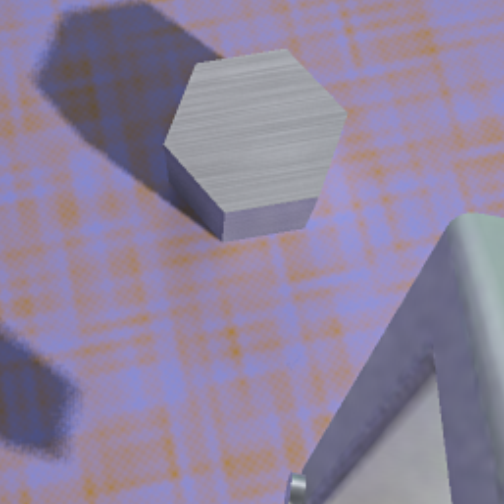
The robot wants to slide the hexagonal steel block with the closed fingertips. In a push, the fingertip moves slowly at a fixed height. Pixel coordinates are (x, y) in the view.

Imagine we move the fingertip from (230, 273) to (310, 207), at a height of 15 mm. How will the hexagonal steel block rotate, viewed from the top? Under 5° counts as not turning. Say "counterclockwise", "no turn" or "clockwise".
counterclockwise
